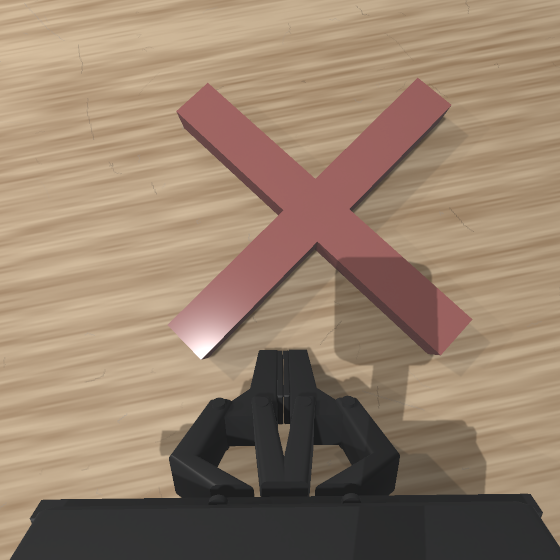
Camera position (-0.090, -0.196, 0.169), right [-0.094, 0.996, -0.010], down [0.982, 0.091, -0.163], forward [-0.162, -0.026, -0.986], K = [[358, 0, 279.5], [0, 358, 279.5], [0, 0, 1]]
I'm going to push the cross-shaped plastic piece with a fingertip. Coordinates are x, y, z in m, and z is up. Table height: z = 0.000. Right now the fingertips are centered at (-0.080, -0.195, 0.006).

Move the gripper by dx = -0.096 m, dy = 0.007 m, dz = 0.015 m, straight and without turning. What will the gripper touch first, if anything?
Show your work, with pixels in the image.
Path of the gripper's tip: (283, 362) to (317, 146)
Height above the table: 0.006 m to 0.021 m
After 0.027 m, a finger hits the cross-shaped plastic piece at (268, 290).
Answer: The cross-shaped plastic piece
